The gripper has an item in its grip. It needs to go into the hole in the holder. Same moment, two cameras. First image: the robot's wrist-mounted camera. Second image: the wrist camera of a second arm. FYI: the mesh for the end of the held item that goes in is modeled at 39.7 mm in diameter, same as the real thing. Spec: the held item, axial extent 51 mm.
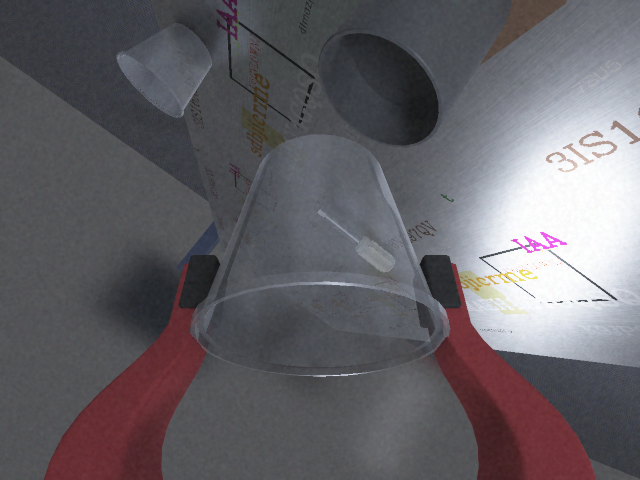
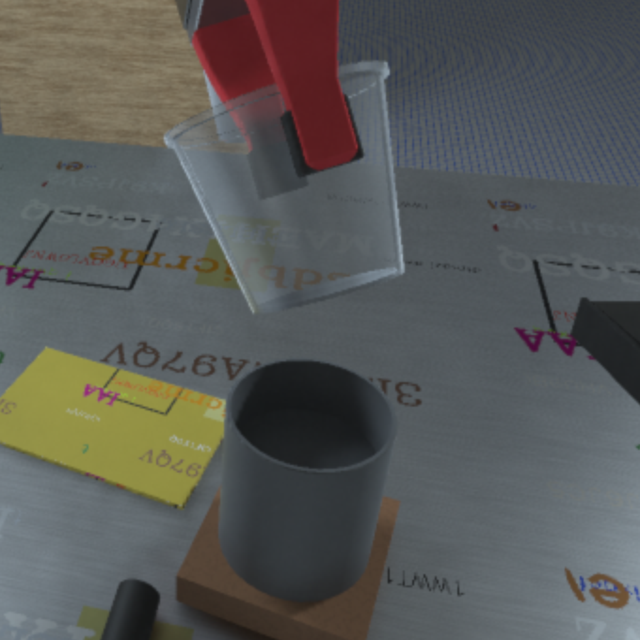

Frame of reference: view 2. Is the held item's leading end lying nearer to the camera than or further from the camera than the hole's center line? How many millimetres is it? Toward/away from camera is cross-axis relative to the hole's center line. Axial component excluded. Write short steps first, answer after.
View 2: leading end at (326, 291), hole at (310, 410)
View 1: leading end at (320, 185), hole at (376, 96)
Let g be the gap along the axis, d the offset away from view 2's camera, and s the offset to the right in view 2
s ≈ 0.1 mm
In view 2 it looks 31.0 mm out along the axis: 0.74 g + 0.67 d = 31.0
In view 1 it looks 2.3 mm across the axis (right is positive): 1.0 d + 0.04 s = 2.3
Solving: g = 39.8 mm, d = 2.3 mm
Answer: 2.3 mm further
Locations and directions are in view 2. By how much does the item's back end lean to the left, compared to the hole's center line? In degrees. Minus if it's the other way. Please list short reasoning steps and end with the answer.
Leading end at (326, 291)
50 mm back along its center line: (273, 106)
If it were straight, that would be at (351, 108)
The difference has a component of 82.3 px to the left
At about 4.21 px/mm, that's 82.3 / 4.21 = 19.5 mm
Its back end leans asin(19.5 / 50) = 23° that way, so its leading end points to the right
Answer: 23
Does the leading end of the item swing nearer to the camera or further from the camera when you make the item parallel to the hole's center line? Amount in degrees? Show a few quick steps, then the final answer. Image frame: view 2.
If it were straight, the item would be seen about 56° from end-on
It's seen about 85° from end-on
Its back end leans 85 - 56 = 29° further from the camera, so its leading end points nearer to the camera
Answer: 29° further
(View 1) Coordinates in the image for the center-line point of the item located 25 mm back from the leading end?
(320, 251)
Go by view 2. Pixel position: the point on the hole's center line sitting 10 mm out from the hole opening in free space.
(313, 383)
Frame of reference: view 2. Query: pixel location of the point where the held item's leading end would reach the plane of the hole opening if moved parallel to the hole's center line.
(311, 405)
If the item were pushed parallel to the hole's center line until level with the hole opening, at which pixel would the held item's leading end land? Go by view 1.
(381, 100)
